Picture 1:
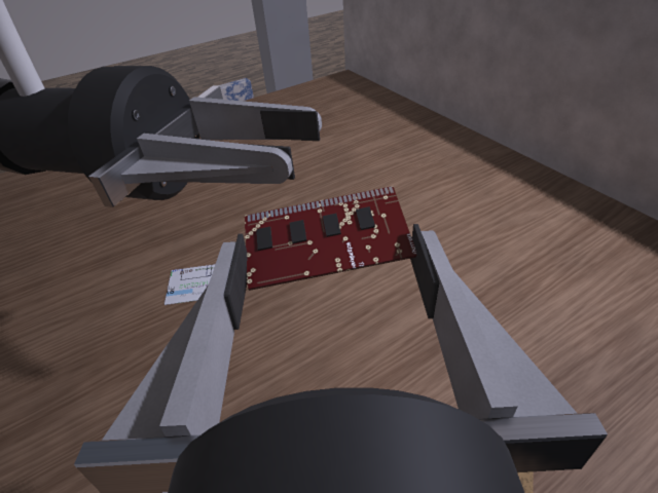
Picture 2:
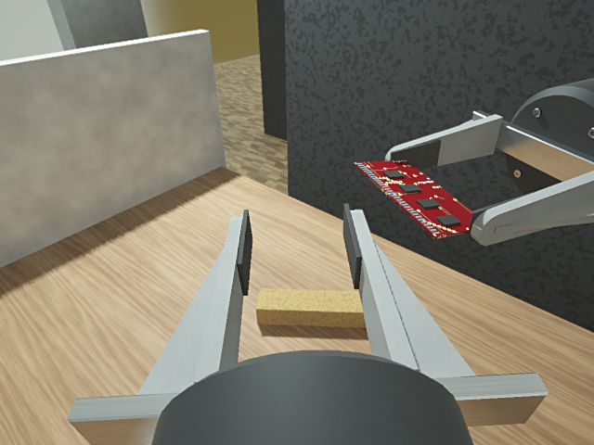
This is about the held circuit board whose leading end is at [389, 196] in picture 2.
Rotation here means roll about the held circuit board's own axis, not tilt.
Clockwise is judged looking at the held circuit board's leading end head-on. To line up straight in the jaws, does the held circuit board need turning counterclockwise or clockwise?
Counterclockwise

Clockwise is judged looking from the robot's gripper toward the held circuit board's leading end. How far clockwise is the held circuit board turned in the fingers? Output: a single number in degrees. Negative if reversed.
-4.9

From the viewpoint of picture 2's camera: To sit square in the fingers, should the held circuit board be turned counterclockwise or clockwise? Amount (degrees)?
4.9 degrees counterclockwise

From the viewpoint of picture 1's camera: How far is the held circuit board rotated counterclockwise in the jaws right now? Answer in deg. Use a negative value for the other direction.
+4.9

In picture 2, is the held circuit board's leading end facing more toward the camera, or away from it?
Toward
